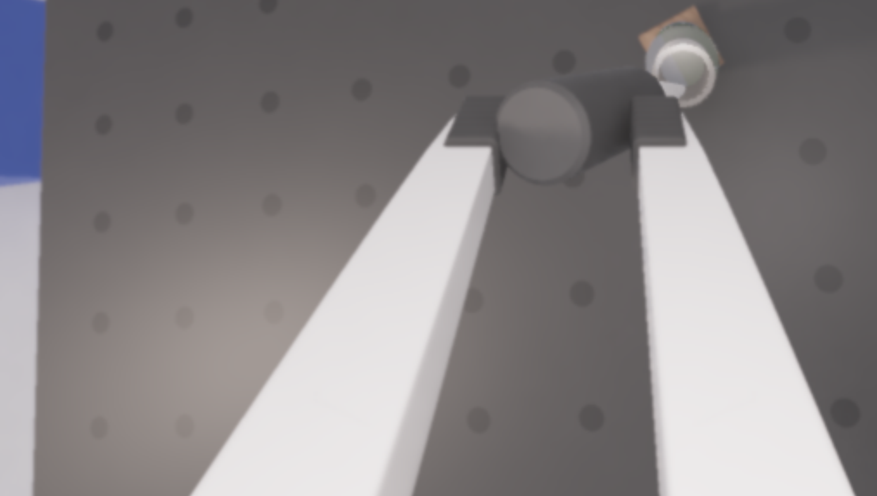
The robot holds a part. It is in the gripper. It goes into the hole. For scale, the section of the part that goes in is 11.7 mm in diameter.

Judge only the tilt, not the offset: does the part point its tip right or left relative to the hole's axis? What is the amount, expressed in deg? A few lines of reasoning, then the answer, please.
Tip at (681, 89)
50 mm back along its center line: (613, 110)
If it were straight, that would be at (682, 120)
The difference has a component of 69.6 px left
At about 5.33 px/mm, that's 69.6 / 5.33 = 13.1 mm
Its tail end leans asin(13.1 / 50) = 15° that way, so its tip points right
Answer: right, 15 degrees
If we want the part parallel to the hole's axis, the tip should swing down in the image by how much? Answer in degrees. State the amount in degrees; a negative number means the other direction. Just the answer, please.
-1
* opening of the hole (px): (683, 75)
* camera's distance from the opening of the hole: 22.3 cm
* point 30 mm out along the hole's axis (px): (684, 86)
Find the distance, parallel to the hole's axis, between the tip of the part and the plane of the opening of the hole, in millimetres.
Hard to tell from nearly end-on: probably 22 to 45 mm. A look from the side would help.
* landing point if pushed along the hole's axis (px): (680, 74)
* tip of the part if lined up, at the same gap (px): (684, 91)
